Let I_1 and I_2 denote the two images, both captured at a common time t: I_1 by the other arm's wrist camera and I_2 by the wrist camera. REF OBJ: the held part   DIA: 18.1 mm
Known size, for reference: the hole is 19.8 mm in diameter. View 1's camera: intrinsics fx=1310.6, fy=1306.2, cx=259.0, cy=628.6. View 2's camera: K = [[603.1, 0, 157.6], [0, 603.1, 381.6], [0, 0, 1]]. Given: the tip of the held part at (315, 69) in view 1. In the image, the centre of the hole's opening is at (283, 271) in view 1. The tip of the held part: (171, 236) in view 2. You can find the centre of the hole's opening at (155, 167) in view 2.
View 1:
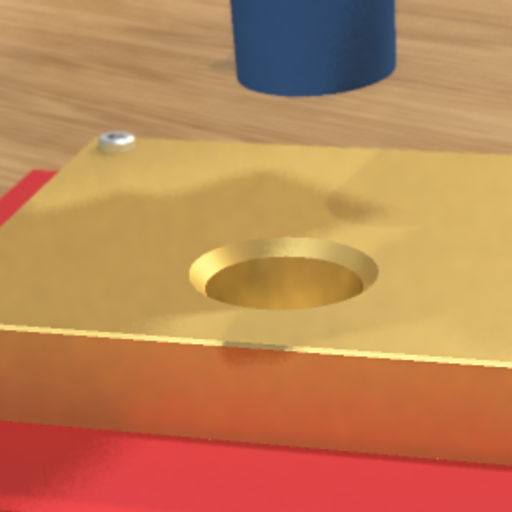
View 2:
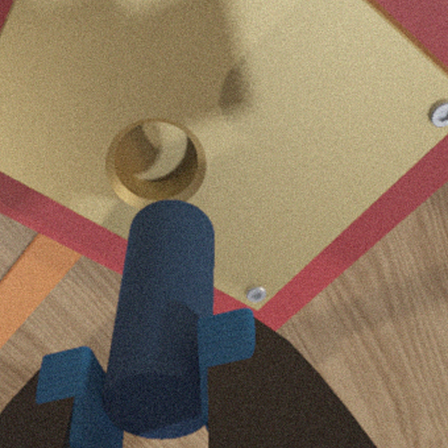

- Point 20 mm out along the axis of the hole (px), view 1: (281, 104)
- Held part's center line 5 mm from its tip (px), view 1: (313, 23)
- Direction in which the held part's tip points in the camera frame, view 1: [0.08, 0.77, 0.64]
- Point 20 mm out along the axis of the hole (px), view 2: (155, 217)
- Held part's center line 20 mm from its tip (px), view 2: (165, 302)
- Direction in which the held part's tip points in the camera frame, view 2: [0.07, -0.77, 0.63]
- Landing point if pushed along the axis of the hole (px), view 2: (170, 175)
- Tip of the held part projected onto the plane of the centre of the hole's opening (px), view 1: (315, 272)

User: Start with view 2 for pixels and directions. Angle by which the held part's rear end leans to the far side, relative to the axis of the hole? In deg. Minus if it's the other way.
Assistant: +1

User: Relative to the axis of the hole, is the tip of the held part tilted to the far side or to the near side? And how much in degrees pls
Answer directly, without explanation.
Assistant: 1 deg to the near side

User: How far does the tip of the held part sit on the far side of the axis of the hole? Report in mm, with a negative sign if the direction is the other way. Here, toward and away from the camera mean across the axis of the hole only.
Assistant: +2.1

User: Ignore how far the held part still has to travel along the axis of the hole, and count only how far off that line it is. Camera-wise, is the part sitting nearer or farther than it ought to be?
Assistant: farther

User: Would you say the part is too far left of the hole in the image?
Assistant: No

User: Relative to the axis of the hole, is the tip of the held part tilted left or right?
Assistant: Right

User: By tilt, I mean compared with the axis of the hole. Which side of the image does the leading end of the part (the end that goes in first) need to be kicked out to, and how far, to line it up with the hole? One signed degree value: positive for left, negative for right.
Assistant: 4°

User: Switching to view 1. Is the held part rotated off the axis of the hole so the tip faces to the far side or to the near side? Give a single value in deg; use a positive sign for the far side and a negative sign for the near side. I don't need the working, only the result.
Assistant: +3

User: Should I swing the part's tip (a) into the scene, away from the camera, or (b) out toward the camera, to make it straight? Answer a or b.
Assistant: b
